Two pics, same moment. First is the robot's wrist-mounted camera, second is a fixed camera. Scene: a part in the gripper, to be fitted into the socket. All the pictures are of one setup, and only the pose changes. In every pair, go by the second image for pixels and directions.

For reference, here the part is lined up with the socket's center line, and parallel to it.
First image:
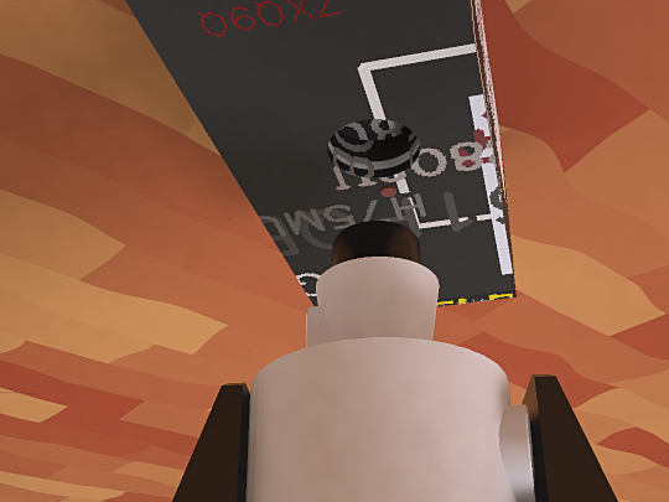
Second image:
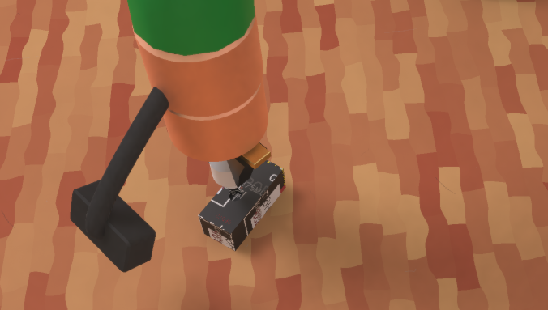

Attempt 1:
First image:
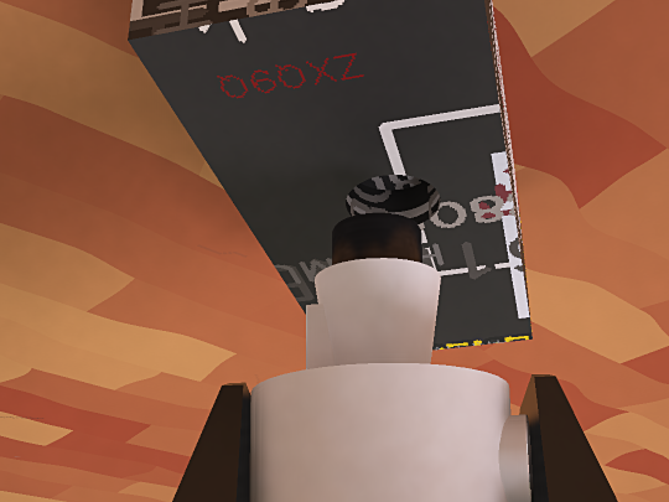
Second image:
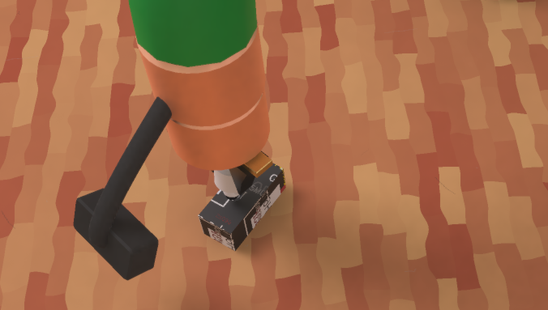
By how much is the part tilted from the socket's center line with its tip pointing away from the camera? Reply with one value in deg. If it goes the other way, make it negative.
-5

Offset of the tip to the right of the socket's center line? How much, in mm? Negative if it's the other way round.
-3

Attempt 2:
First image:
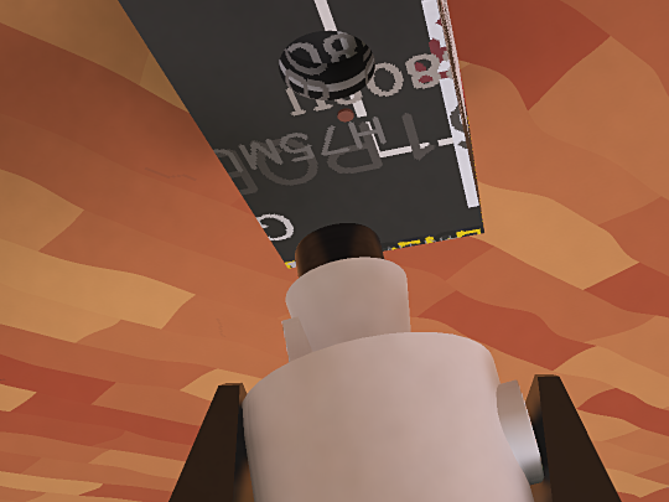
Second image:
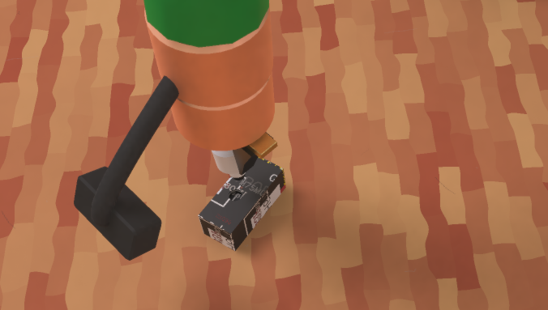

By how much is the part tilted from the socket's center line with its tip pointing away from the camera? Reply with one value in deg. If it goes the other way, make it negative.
-6

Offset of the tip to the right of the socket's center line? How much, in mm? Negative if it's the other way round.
6
